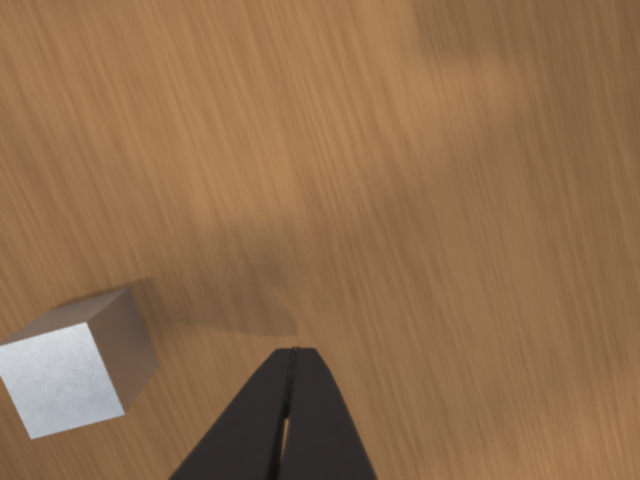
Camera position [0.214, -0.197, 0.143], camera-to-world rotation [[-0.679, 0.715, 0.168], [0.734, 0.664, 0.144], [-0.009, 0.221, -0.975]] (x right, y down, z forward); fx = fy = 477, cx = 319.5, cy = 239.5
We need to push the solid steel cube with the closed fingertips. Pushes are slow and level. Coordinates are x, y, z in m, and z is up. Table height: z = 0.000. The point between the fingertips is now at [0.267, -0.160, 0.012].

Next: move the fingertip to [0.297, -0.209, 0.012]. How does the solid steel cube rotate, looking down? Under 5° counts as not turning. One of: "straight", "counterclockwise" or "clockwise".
counterclockwise
